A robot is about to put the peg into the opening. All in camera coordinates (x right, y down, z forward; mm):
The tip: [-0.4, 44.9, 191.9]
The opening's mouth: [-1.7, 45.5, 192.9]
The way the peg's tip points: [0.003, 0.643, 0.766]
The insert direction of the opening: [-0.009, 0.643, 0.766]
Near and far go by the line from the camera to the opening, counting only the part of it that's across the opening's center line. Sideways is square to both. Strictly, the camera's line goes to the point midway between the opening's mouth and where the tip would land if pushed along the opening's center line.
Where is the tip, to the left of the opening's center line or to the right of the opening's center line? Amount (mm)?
1.3 mm right

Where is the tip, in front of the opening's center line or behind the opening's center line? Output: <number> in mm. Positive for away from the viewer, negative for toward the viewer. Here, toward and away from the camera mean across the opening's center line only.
-0.2

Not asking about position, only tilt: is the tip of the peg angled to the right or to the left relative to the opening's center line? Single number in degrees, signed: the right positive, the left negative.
+0.7
